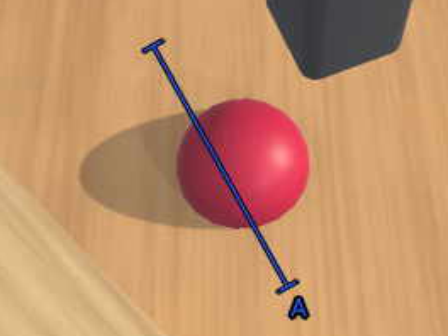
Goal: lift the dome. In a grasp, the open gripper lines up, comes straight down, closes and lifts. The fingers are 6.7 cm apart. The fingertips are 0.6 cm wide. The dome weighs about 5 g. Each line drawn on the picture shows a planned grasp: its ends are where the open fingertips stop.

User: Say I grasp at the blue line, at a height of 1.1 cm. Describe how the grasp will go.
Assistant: It slips out of the fingers as they lift.
